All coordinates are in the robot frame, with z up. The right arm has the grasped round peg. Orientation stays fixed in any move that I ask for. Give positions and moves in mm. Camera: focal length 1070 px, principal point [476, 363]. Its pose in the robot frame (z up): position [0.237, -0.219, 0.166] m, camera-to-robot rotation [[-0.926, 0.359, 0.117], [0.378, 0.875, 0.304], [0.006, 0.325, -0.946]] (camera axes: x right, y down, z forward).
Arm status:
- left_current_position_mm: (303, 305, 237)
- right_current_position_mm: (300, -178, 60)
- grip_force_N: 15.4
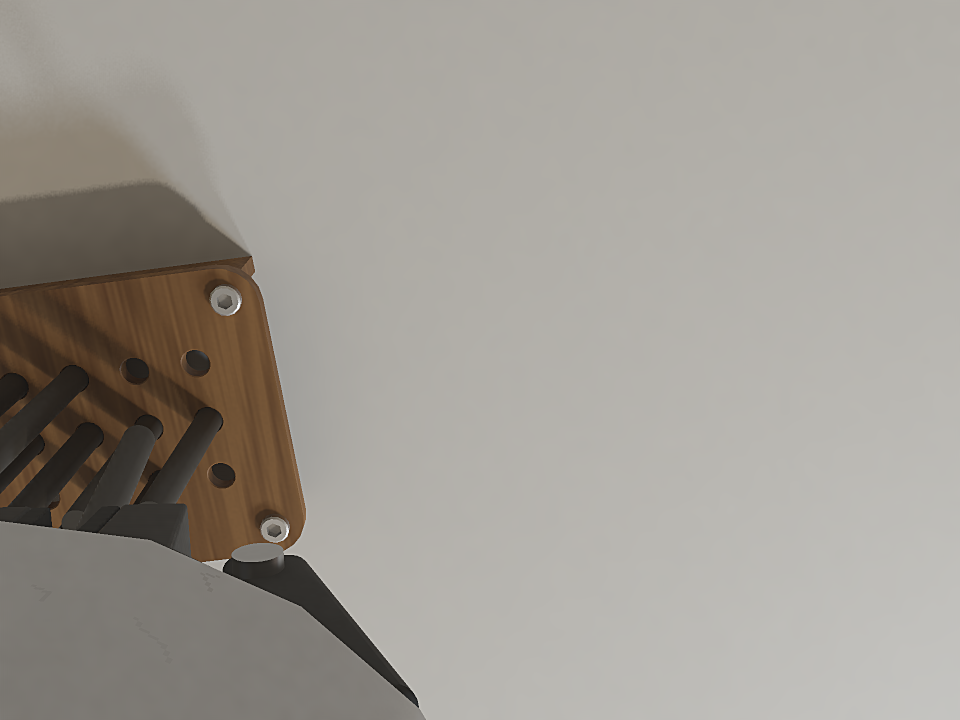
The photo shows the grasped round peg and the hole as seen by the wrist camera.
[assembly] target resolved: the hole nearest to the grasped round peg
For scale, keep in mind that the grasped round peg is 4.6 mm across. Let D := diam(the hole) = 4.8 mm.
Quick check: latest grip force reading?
15.4 N
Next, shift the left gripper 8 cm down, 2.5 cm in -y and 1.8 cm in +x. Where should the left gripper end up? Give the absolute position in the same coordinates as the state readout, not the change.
(321, 280, 157)
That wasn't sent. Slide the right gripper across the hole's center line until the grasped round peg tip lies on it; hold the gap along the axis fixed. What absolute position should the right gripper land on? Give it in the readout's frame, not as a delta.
(299, -178, 60)
